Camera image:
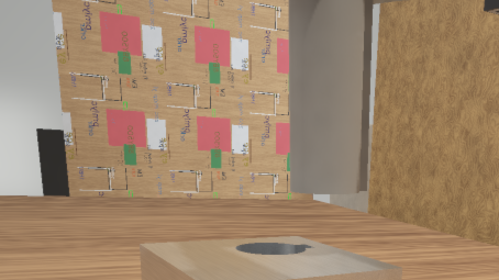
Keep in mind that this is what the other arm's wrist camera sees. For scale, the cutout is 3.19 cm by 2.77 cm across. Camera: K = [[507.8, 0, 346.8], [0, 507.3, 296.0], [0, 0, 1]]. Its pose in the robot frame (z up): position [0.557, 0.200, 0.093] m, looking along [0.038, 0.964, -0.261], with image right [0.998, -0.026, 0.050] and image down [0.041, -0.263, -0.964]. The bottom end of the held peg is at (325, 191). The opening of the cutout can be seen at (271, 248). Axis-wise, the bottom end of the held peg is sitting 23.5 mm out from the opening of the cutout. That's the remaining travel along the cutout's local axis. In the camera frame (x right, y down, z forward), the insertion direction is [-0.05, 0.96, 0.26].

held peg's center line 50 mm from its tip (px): (326, 46)
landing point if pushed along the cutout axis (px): (322, 252)
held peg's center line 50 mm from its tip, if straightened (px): (330, 47)
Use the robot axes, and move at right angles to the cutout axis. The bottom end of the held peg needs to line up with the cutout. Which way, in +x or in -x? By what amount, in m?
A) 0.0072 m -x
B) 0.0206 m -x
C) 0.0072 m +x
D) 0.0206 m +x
B
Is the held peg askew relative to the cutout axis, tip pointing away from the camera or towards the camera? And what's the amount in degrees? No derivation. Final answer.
away, 0.9°
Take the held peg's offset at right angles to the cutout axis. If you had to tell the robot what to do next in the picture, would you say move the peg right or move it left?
I'd say move it left.
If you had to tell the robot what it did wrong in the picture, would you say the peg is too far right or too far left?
I'd say it's too far right.
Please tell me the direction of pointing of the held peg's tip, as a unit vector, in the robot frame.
[0.03, 0.02, -1.00]
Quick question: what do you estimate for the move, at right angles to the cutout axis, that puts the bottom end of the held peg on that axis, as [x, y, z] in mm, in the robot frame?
[-20.6, 4.6, 0.0]
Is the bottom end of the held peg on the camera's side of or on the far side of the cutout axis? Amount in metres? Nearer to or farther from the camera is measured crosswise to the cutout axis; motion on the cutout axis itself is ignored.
Can't tell exactly from this view: somewhere between 0.0120 m to the camera's side and 0.0010 m to the camera's side. I'd look again from closer, or from another side.
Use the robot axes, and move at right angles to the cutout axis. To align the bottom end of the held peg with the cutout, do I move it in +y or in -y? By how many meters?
+y, 0.0046 m
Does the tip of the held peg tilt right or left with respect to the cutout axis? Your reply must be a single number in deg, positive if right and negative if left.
1.7
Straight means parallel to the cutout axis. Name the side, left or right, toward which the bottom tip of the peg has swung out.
right
